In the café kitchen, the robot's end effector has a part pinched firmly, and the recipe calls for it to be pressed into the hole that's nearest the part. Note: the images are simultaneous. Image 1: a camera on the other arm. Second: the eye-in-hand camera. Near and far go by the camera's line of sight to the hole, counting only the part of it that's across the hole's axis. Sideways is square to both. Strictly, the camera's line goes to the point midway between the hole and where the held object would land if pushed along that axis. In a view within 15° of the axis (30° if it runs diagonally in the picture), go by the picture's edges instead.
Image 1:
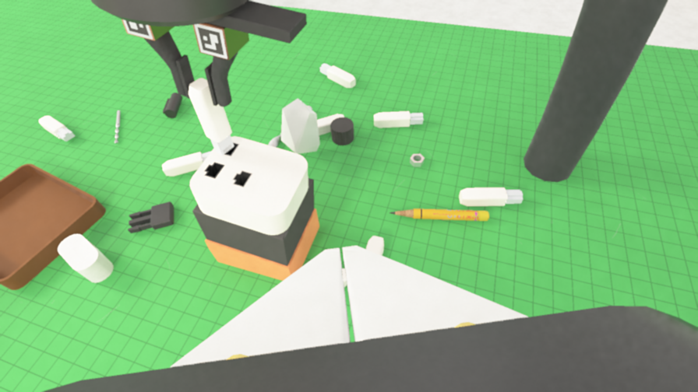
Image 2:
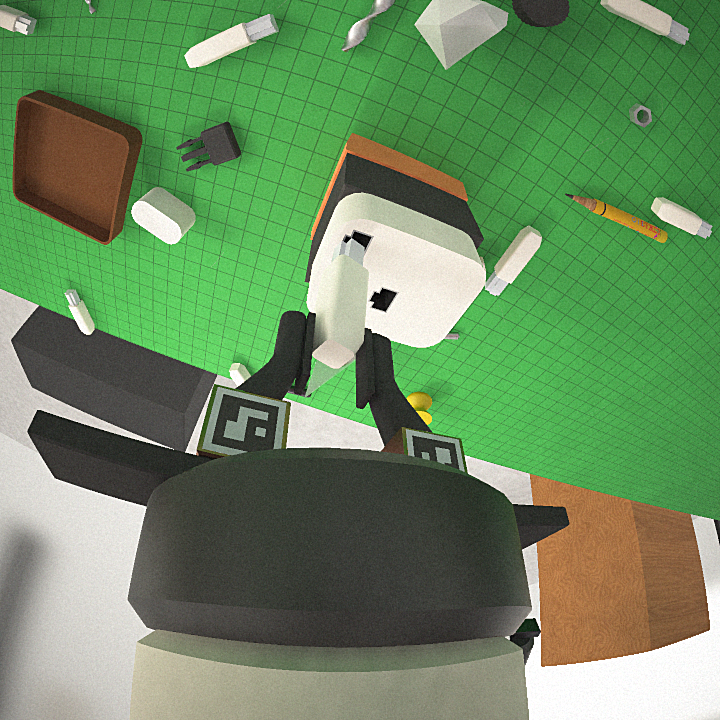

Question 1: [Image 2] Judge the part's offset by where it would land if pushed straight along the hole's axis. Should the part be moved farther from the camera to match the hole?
No
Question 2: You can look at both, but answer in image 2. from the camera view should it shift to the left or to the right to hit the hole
to the right
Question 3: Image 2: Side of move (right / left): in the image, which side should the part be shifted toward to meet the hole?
Right
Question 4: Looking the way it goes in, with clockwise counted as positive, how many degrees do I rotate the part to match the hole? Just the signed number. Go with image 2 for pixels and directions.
-18
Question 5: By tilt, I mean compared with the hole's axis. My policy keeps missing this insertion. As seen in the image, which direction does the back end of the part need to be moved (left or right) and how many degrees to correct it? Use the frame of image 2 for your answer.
Right, 4 degrees
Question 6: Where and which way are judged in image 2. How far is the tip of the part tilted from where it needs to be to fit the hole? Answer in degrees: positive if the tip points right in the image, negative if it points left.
+4°
